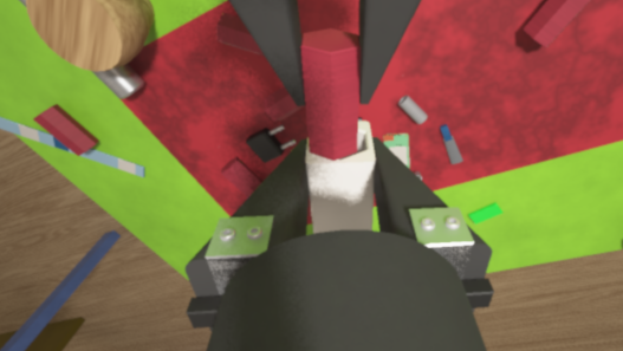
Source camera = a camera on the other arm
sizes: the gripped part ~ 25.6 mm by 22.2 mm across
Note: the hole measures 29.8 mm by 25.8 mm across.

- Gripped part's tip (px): [333, 144]
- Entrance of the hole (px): [339, 140]
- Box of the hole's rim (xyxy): [313, 125, 366, 157]
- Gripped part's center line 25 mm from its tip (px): [332, 98]
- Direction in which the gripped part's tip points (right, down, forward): [-0.05, 0.76, 0.65]
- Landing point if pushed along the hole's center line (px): [333, 146]

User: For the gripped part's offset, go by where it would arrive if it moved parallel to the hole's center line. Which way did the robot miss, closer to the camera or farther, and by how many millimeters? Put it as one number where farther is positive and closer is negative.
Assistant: -4.4 mm

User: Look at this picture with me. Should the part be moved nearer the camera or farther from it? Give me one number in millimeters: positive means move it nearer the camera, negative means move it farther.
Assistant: -4.4 mm

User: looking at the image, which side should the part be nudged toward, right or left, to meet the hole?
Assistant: right

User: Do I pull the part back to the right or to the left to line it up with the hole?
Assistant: right

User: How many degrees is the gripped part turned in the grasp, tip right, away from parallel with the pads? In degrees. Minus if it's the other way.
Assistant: -1

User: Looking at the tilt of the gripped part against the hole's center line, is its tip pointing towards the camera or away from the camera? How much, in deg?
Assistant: 2° away
